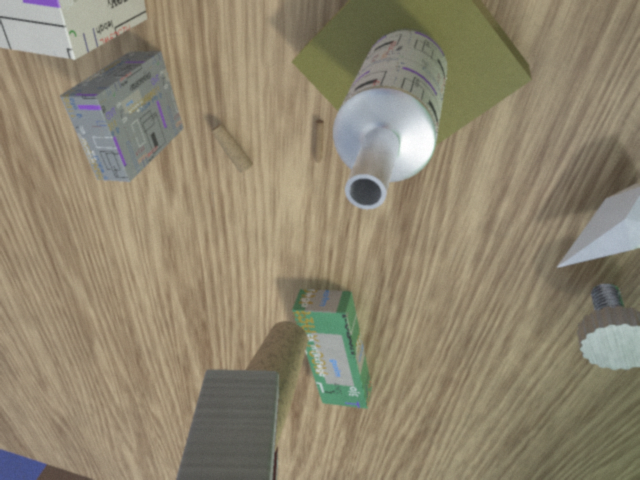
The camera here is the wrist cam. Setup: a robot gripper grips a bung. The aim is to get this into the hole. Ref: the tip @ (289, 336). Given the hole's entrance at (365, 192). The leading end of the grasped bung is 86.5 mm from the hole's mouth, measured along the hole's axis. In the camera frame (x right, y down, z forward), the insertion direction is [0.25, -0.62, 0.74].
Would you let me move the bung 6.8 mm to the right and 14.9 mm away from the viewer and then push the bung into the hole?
No. Swing the bung's rear end 10° away from the viewer, pivoting on its tip. Then make that move, and guide it straight in.
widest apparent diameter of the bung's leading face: 39 px
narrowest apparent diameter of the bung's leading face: 28 px
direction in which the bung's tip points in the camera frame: [0.24, -0.49, 0.84]
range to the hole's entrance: 19.0 cm
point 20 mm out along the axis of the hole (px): (355, 223)
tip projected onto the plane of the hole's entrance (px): (359, 154)
